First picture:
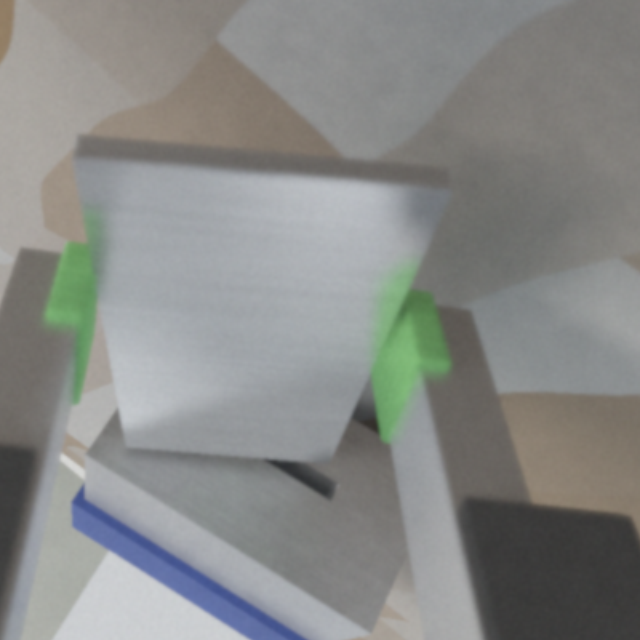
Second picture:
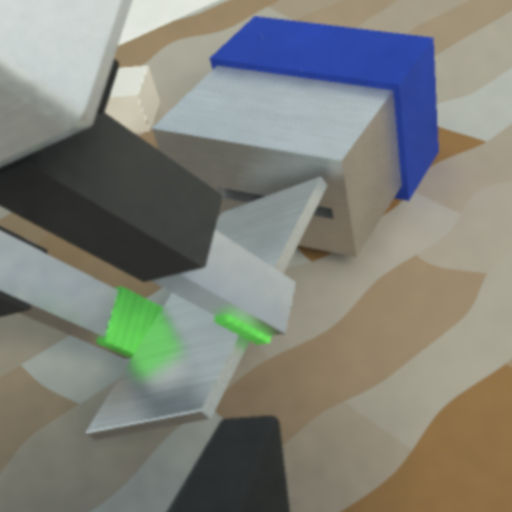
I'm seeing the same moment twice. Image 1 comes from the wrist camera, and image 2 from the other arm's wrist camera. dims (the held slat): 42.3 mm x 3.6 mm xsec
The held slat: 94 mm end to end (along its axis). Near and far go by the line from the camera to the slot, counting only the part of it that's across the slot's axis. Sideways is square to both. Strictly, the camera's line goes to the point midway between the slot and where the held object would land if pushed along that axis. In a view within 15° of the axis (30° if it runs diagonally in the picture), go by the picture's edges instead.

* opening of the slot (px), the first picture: x=249, y=439
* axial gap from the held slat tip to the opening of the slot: 4.7 mm
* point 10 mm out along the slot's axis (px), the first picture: x=257, y=426
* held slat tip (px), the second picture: x=272, y=199
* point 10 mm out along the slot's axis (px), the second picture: x=260, y=220
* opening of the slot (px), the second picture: x=274, y=202
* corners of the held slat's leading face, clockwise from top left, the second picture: x=222, y=212, x=321, y=175, x=327, y=185, x=228, y=220
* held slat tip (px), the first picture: x=228, y=447
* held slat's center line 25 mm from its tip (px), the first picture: x=234, y=401
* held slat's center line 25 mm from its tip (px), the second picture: x=244, y=248
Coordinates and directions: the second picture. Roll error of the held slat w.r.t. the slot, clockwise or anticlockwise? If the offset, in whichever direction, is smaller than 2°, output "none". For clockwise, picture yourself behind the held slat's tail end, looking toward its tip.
anticlockwise
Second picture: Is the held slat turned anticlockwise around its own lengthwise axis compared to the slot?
yes
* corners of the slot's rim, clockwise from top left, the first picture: x=170, y=380, x=339, y=484, x=330, y=501, x=159, y=396
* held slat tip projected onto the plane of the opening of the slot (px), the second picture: x=279, y=190
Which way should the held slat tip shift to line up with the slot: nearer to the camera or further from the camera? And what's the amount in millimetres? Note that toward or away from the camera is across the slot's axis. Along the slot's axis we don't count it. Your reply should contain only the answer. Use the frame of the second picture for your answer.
6.0 mm further
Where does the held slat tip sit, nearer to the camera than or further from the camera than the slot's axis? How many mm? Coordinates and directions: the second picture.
6.0 mm nearer
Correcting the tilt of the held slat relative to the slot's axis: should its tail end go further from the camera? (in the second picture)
yes
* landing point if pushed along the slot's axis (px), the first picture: x=225, y=453
